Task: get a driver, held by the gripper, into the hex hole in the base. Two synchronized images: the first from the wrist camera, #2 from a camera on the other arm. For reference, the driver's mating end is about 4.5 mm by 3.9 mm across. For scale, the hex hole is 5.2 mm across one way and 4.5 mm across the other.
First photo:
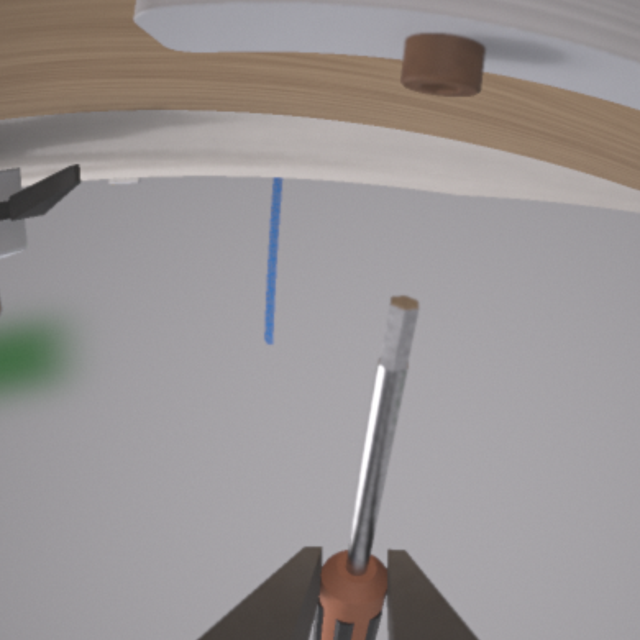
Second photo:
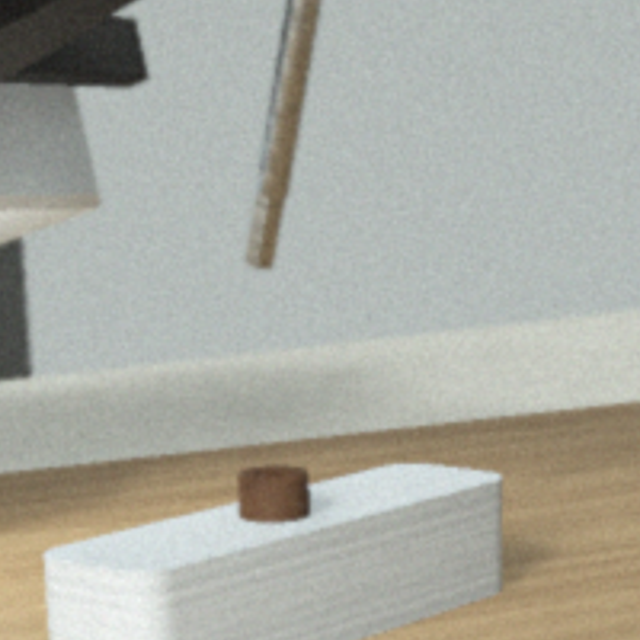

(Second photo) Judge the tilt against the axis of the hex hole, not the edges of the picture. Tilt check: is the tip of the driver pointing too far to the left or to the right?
left
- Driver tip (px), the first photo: [405, 301]

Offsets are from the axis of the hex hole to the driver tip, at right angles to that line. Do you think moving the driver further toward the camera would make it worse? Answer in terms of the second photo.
Yes

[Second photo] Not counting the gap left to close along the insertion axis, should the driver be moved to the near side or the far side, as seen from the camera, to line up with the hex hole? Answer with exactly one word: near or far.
far
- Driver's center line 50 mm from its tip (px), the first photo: [361, 542]
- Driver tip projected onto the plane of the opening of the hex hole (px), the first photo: [429, 87]
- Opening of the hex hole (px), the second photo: [273, 471]
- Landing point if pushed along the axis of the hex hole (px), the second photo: [266, 473]

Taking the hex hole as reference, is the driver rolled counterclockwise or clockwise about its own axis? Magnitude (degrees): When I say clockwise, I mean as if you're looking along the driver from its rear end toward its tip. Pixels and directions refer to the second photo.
Counterclockwise, 4°

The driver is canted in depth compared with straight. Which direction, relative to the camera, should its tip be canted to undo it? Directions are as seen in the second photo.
Toward the camera

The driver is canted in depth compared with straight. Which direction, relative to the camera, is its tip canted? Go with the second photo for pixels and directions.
Away from the camera
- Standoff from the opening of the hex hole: 0.0293 m
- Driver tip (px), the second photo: [259, 264]
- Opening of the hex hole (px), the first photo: [440, 88]
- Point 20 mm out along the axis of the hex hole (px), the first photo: [423, 234]
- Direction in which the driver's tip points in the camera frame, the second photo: [-0.19, 0.84, 0.51]
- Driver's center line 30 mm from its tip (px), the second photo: [296, 45]

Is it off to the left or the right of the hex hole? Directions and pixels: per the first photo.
left

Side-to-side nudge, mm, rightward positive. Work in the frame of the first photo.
1.4 mm
